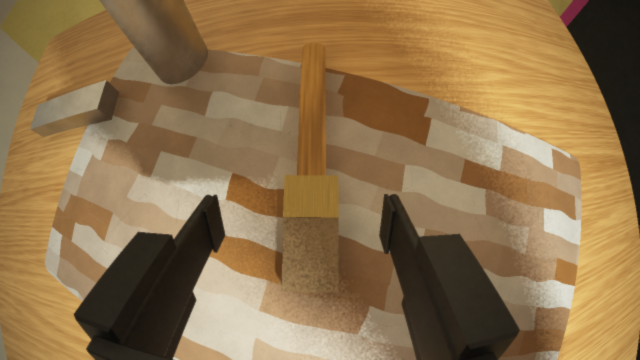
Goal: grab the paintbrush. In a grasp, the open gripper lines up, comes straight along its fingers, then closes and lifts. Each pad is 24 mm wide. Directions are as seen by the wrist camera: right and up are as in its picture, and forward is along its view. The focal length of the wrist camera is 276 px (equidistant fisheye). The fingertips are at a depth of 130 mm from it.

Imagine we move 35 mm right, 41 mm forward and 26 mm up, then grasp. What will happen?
A finger hits the paintbrush on the way in.
